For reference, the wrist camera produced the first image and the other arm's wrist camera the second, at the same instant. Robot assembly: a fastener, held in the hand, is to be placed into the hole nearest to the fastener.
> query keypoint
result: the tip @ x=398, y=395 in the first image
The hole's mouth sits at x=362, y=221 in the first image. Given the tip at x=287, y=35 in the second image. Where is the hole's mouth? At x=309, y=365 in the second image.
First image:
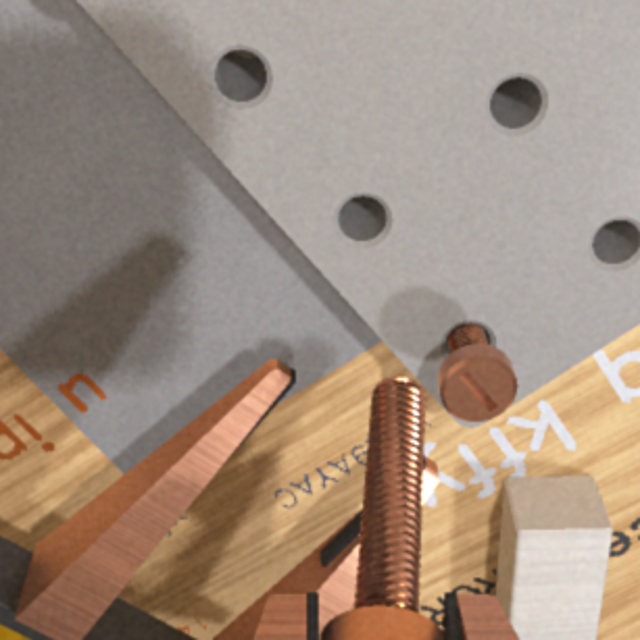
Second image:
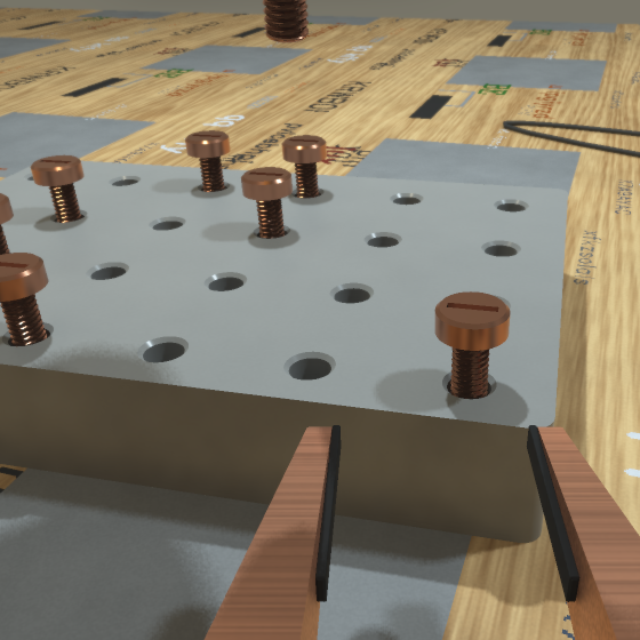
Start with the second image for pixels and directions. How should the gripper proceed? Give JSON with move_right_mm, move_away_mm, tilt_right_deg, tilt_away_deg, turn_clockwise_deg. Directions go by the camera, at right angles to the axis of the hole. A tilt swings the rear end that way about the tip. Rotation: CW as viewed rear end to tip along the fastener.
{"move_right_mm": -0.9, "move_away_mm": -3.8, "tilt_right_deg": -1, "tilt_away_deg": 12, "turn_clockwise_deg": 0}

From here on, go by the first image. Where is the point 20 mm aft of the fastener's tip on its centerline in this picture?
x=392, y=499

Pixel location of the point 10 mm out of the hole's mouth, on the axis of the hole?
x=364, y=242

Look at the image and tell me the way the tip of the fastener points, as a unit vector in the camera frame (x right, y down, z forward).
[0.09, -0.71, 0.70]

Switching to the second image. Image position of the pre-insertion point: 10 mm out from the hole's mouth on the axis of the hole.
x=306, y=326

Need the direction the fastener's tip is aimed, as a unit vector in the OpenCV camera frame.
[-0.03, 0.74, 0.67]

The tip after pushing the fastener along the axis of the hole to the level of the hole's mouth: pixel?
x=313, y=356

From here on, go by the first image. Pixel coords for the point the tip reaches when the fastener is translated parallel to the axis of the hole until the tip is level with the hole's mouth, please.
x=377, y=207

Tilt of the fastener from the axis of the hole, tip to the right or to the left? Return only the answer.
right

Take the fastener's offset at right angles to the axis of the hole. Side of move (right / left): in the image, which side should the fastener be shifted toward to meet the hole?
Left

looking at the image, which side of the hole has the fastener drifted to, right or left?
right
